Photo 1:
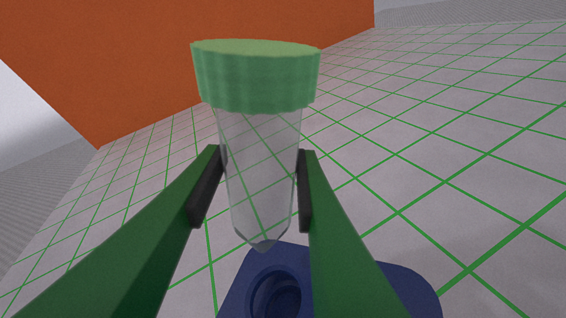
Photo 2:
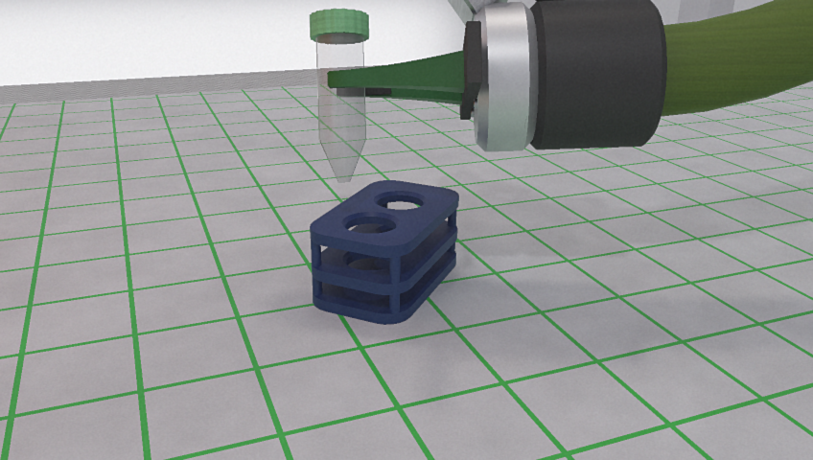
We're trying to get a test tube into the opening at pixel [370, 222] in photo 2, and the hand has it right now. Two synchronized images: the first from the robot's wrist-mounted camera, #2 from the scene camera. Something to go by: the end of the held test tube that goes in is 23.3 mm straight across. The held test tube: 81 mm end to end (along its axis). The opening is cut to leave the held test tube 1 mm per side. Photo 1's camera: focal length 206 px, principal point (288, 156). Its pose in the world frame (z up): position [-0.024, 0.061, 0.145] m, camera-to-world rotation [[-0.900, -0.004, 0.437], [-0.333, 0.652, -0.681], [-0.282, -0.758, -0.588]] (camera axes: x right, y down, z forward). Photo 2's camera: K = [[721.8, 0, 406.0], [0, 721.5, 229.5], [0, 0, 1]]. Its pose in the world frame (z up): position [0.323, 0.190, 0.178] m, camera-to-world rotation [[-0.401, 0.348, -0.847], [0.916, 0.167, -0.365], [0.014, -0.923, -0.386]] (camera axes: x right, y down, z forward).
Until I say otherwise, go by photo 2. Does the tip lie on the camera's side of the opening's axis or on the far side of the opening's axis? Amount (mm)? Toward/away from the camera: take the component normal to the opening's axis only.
3 mm to the far side
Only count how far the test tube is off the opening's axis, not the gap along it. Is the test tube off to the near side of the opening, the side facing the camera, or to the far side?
far
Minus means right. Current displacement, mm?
13 mm
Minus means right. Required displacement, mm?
-13 mm
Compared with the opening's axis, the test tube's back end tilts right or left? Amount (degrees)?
0.9° left
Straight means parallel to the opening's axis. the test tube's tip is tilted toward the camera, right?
yes
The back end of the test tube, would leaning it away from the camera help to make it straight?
No
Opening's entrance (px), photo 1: (273, 297)
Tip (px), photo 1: (262, 247)
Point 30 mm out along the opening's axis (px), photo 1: (247, 268)
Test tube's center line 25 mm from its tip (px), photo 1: (261, 209)
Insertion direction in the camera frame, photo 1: [0.28, 0.76, 0.59]
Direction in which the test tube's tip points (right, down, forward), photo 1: [-0.06, 0.82, 0.56]
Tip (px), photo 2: (344, 182)
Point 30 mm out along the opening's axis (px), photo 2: (370, 164)
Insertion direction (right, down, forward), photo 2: [-0.01, 0.92, 0.39]
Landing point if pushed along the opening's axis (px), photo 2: (344, 220)
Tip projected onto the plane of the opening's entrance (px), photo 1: (276, 267)
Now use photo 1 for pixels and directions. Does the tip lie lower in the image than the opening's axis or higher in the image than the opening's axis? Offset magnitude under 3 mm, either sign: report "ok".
Higher
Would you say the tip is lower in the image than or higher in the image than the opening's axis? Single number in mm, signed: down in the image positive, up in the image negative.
-13
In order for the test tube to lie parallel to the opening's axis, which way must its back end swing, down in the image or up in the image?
Down
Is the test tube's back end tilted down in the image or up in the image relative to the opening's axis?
Up
